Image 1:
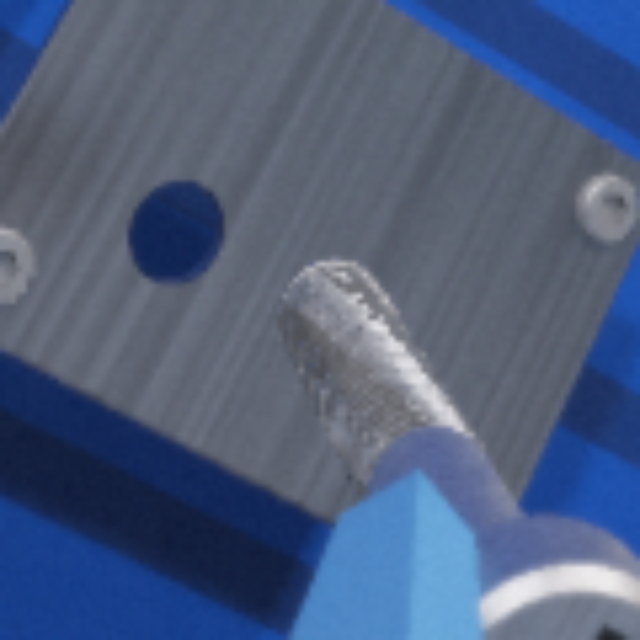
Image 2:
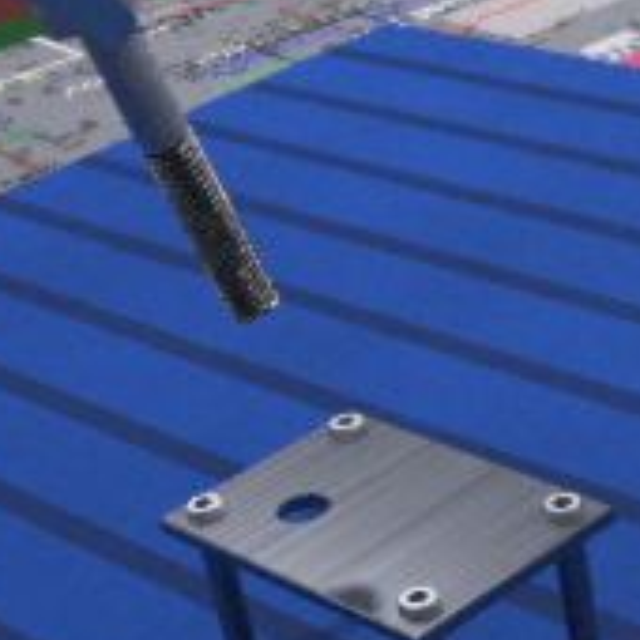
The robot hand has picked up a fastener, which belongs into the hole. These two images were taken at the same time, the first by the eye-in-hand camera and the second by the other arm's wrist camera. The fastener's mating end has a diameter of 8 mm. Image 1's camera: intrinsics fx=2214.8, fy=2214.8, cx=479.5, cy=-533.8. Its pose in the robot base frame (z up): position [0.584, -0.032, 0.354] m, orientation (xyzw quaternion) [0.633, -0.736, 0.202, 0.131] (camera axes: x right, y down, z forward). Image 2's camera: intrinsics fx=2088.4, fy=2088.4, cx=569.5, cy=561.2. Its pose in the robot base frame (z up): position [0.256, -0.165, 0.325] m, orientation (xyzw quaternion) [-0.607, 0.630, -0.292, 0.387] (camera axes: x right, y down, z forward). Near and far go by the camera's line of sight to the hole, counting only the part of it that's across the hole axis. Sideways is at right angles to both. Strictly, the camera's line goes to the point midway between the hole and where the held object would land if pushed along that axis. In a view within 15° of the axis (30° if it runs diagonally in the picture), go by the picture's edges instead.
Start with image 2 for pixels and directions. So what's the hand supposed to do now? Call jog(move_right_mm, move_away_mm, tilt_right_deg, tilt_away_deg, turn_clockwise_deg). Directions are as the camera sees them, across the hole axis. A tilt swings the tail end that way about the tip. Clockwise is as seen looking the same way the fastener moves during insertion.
jog(0.1, -0.4, 13, 3, 0)
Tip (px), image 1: [329, 311]
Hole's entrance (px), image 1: [177, 232]
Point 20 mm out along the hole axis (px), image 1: [260, 276]
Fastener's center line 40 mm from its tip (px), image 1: [477, 574]
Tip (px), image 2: [255, 308]
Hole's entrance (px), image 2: [303, 508]
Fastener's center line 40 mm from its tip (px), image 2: [130, 72]
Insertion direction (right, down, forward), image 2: [0.13, 0.84, 0.53]
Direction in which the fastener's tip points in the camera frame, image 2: [0.34, 0.74, 0.58]
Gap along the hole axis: 35 mm
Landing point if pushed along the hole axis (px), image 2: [302, 507]
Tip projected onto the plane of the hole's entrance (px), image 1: [174, 229]
